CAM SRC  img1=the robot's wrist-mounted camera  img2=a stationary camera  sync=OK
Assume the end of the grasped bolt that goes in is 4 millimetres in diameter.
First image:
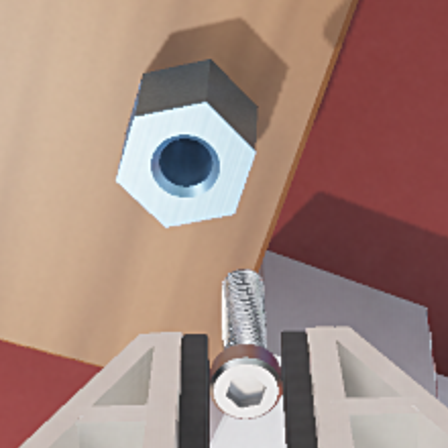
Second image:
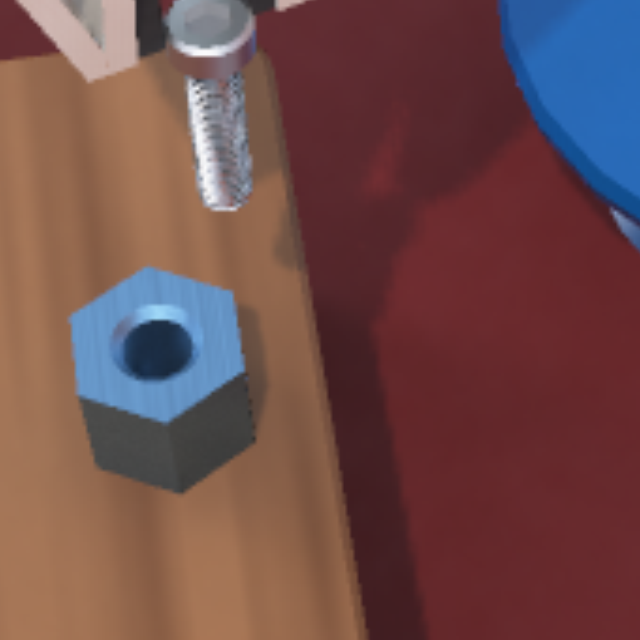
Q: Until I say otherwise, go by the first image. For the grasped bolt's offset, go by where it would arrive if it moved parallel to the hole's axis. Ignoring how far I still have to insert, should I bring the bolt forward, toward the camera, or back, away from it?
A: I should bring it forward.
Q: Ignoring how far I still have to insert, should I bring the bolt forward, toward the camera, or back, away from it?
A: I should bring it forward.
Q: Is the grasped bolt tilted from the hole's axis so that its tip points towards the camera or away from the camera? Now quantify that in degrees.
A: 2.4° away
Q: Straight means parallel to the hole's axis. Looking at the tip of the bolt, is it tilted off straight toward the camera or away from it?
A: Away
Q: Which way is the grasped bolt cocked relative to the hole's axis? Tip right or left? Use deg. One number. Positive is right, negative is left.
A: -2.2
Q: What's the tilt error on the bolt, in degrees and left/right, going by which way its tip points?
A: 2.2° left
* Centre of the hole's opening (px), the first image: [185, 166]
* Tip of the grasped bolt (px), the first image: [242, 286]
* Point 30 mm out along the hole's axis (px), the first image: [165, 320]
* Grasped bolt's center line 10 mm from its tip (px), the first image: [244, 340]
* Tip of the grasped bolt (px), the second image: [225, 191]
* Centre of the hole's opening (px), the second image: [156, 343]
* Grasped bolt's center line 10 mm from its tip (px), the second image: [216, 101]
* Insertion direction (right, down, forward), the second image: [-0.02, 0.58, 0.82]
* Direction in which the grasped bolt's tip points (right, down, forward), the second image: [-0.04, 0.62, 0.78]
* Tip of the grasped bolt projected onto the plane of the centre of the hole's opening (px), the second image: [246, 336]
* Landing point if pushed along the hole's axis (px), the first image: [248, 190]
